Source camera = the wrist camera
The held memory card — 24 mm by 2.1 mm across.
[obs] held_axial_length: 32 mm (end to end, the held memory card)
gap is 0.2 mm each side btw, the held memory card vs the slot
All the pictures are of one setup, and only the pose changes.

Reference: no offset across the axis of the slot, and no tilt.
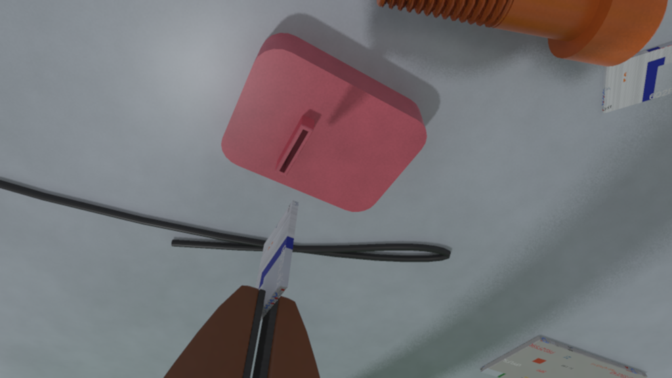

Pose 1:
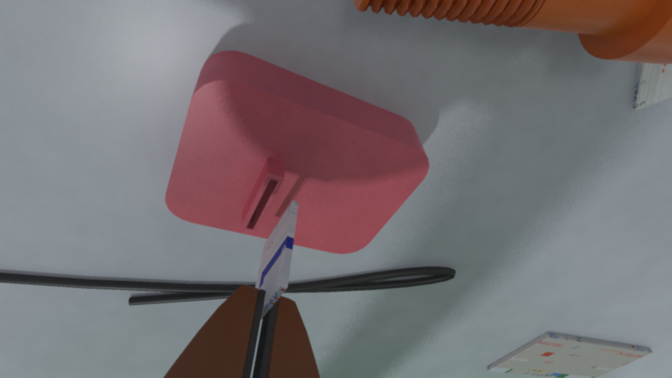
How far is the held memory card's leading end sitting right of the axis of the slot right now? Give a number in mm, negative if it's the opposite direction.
6.5
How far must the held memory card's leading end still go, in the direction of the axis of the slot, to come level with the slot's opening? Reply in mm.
1.6 mm

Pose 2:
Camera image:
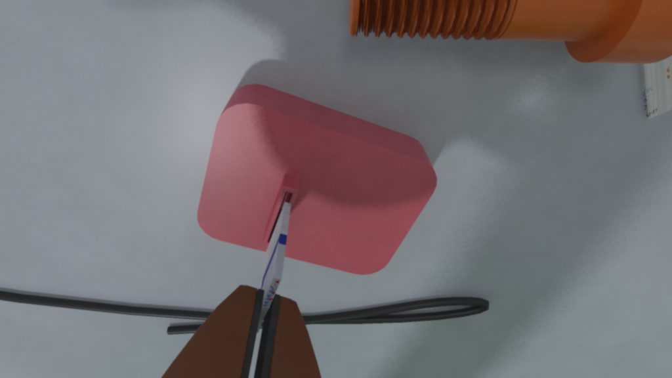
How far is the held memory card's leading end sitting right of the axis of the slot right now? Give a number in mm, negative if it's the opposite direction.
0.0
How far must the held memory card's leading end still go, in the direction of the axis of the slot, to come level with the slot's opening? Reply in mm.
5.4 mm

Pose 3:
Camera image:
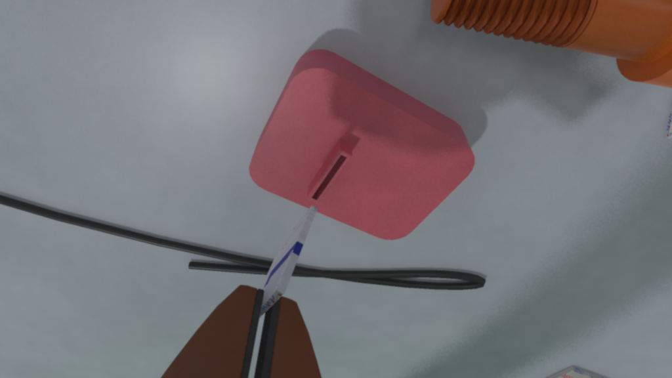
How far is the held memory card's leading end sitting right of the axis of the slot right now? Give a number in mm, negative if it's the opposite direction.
-8.5
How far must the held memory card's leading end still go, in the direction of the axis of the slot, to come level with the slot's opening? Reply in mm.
25.5 mm

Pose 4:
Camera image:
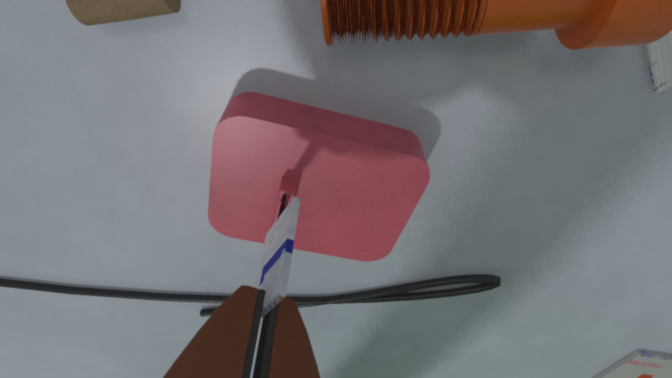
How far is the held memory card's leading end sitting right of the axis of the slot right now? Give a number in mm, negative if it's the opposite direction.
0.5
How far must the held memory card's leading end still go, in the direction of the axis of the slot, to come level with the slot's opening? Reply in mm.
12.8 mm

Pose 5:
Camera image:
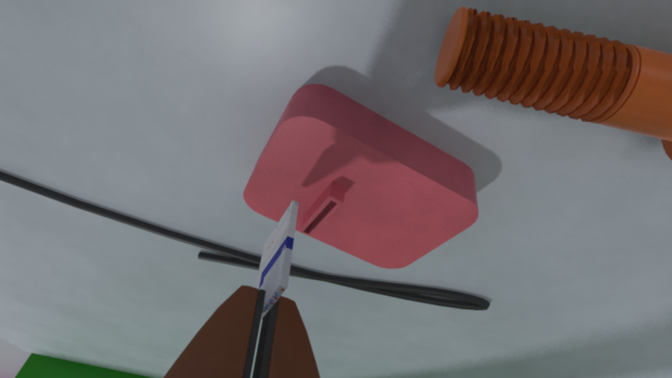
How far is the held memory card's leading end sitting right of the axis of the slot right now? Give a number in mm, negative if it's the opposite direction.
-12.5
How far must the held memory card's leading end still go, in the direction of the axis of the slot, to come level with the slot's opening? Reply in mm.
11.5 mm

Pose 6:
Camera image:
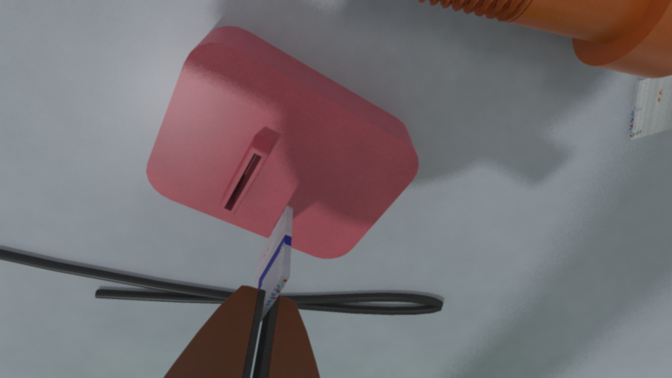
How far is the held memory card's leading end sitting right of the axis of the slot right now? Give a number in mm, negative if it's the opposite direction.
13.8
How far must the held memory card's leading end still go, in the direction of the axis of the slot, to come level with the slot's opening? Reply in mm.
1.3 mm

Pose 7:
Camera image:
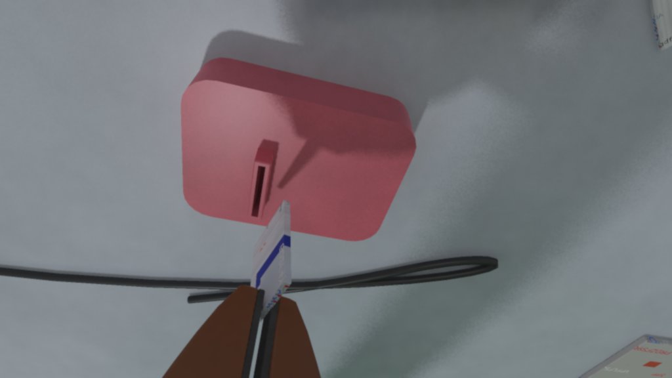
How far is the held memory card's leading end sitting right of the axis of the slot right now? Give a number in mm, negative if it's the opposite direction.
6.8
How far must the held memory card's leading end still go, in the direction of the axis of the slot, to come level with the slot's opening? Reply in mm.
11.9 mm
